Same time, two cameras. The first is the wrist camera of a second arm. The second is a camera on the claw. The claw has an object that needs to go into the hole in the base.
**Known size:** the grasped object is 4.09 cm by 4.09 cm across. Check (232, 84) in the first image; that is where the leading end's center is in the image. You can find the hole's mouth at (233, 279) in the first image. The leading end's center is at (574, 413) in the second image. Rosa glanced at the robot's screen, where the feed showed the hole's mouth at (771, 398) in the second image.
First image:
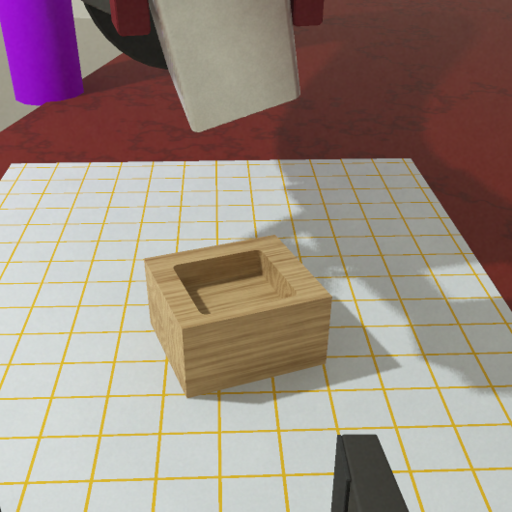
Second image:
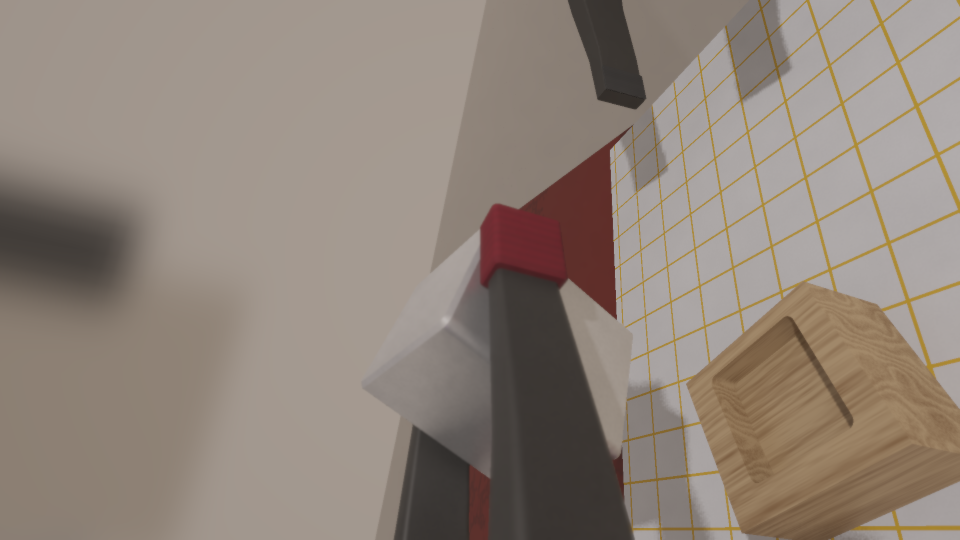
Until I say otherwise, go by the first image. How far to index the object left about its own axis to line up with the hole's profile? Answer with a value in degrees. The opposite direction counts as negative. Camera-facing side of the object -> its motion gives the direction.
-6
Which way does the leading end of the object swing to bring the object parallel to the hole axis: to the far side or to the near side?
near side
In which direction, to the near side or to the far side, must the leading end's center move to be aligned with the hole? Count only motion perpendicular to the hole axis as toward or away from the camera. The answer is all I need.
near side
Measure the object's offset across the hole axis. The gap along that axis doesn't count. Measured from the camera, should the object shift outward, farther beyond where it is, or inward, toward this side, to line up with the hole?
Inward
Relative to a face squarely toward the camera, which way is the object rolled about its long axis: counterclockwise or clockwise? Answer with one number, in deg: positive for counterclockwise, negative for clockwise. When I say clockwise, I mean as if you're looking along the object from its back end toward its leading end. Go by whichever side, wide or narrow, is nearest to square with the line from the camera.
8
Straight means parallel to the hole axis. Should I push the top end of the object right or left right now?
Right
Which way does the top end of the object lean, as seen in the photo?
Left
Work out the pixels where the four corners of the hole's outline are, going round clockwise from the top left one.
(171, 265), (260, 249), (299, 294), (201, 315)
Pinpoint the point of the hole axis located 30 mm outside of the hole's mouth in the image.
(232, 213)
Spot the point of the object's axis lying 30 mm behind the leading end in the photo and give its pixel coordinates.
(216, 7)
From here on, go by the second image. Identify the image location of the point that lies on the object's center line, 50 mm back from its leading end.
(436, 306)
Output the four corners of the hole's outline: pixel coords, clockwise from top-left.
(709, 379), (789, 312), (857, 424), (753, 486)
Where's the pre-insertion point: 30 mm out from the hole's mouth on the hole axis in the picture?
(698, 382)
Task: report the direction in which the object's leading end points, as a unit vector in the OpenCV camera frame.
[0.75, 0.62, 0.23]
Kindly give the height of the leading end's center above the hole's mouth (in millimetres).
74.1 mm
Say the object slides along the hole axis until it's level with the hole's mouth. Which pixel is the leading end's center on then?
(778, 452)
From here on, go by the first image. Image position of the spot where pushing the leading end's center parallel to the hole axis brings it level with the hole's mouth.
(234, 259)
